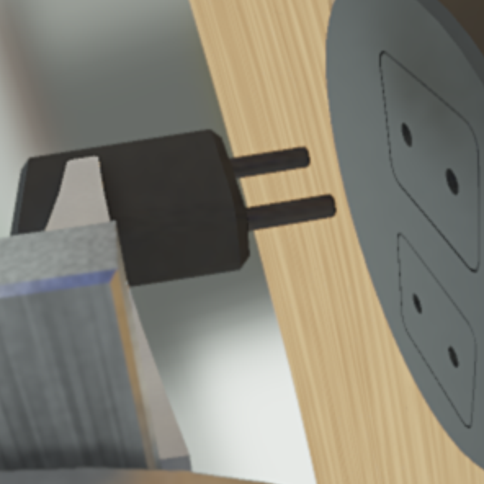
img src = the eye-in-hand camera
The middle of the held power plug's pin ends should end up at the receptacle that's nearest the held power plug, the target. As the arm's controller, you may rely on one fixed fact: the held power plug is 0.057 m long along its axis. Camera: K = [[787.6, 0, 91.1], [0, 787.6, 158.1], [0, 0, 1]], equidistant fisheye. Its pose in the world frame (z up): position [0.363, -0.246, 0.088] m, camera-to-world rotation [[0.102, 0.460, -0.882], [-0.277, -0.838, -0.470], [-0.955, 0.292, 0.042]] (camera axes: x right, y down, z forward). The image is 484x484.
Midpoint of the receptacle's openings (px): (428,157)
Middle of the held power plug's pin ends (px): (320,179)
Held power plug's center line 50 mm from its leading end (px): (55,221)
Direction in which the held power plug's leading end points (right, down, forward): [0.98, -0.15, -0.08]
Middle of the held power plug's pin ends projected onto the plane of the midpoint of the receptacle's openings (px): (419,147)
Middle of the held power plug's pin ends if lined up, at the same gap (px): (328,190)
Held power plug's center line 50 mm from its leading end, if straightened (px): (63,258)

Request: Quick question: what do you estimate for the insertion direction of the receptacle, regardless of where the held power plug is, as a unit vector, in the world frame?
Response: [0.00, 0.00, -1.00]

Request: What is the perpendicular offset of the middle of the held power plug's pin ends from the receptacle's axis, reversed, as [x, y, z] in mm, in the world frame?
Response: [4.0, -0.1, 0.0]

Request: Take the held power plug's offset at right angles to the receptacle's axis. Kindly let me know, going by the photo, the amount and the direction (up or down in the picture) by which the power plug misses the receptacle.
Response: Up, 2.4 mm

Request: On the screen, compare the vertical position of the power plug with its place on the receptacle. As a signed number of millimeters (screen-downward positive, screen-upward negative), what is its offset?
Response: -2.4 mm

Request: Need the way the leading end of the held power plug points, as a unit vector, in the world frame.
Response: [0.10, -0.11, -0.99]

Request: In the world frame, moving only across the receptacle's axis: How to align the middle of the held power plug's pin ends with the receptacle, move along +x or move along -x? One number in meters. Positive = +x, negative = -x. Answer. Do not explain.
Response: 0.0040

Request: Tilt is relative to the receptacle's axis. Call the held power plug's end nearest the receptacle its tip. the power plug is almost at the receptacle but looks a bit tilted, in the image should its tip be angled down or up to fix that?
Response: its tip should be angled up.

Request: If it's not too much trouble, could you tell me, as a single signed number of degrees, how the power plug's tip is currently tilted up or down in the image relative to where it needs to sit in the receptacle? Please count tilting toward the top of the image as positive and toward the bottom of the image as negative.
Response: -8.2°

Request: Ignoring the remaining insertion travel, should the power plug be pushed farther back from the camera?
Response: No.

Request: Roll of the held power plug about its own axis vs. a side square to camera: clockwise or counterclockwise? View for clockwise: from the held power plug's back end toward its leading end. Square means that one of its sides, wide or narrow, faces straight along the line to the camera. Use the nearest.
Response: Clockwise
